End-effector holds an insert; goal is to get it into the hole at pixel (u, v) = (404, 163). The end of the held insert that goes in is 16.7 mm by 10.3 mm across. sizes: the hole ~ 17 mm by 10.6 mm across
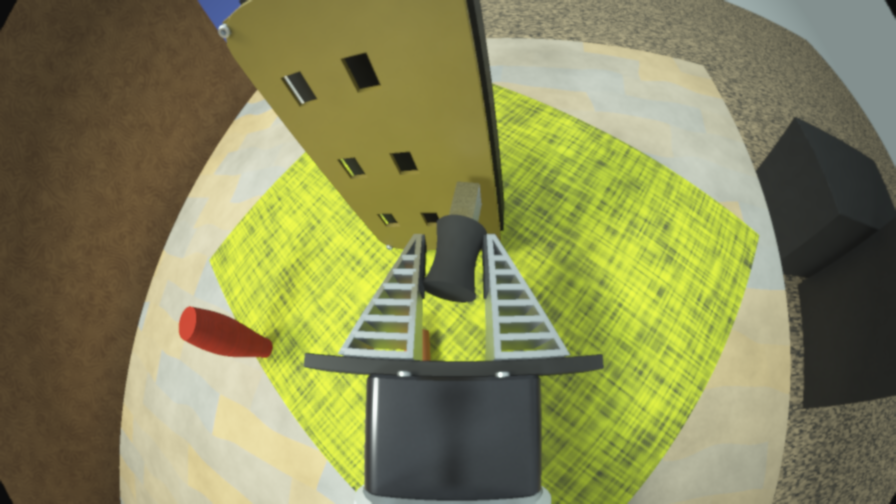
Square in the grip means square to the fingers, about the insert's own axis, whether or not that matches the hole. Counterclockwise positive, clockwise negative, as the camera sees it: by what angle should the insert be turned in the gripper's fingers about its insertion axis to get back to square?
-8°
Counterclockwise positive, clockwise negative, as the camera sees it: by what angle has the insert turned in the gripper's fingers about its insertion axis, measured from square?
8°
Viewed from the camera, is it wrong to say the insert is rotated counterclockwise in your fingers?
No
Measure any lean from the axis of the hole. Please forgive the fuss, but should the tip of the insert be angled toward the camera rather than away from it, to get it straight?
No
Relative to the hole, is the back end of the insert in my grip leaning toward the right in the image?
No
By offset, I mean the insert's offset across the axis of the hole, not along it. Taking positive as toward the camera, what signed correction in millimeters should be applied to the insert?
+1.5 mm
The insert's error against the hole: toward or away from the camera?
Away
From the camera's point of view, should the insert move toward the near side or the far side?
Toward the near side.
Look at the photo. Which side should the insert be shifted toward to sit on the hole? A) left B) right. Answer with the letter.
A
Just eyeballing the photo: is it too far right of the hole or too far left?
It's too far right.
